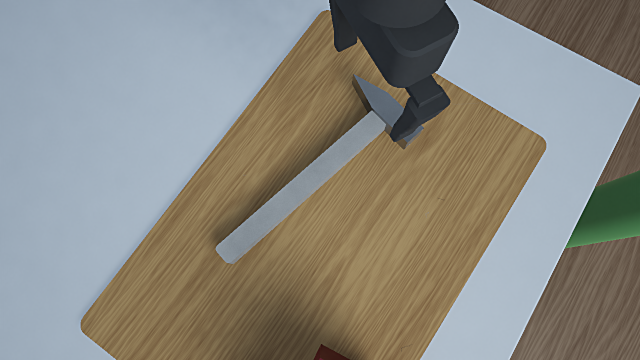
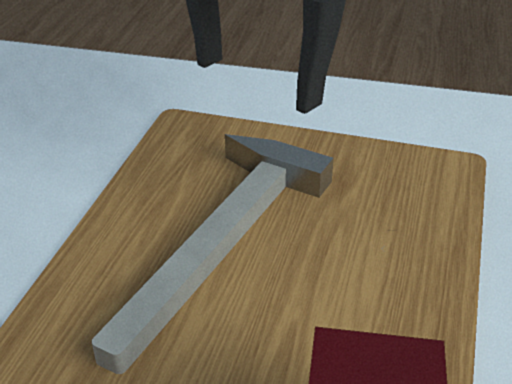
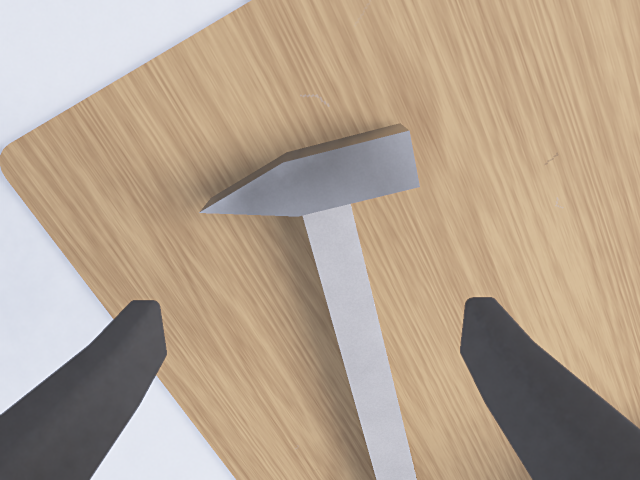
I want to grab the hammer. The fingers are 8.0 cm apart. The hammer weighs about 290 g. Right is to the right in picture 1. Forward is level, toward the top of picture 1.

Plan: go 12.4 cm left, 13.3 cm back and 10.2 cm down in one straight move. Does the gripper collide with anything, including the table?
Yes
